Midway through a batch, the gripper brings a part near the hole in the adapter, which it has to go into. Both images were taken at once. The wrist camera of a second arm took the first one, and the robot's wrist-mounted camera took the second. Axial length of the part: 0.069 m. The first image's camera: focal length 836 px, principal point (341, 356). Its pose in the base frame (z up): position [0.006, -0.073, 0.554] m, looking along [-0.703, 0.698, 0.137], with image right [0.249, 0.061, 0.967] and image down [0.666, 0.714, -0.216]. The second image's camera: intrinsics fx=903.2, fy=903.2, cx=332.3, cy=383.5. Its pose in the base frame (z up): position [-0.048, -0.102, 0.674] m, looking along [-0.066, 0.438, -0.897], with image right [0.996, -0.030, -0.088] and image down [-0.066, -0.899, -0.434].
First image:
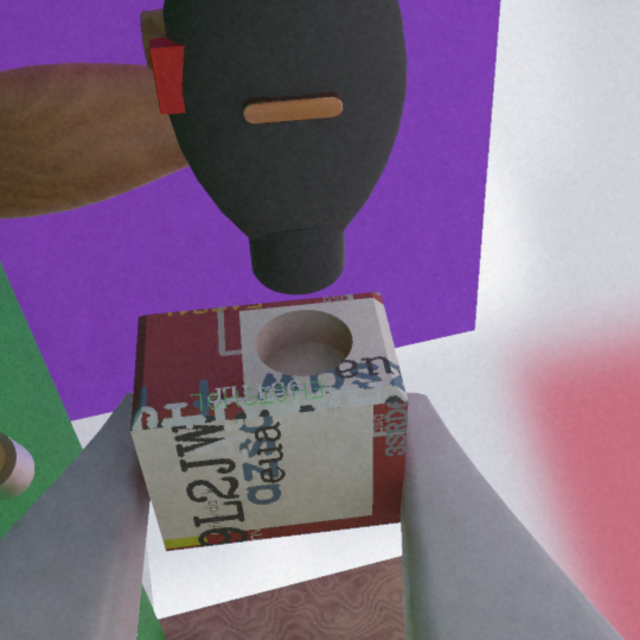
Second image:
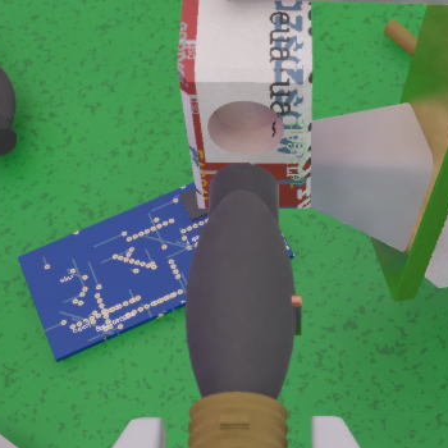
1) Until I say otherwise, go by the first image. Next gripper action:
It's lined up and straight, so push it straight in.
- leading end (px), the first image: (298, 266)
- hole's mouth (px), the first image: (304, 341)
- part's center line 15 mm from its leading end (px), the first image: (290, 149)
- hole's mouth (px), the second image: (245, 129)
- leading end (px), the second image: (244, 186)
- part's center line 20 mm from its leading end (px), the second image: (241, 294)
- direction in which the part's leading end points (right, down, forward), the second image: [-0.03, -0.88, 0.48]
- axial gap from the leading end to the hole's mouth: 11.6 mm
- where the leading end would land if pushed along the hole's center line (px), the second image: (245, 129)
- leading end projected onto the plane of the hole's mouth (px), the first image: (303, 341)
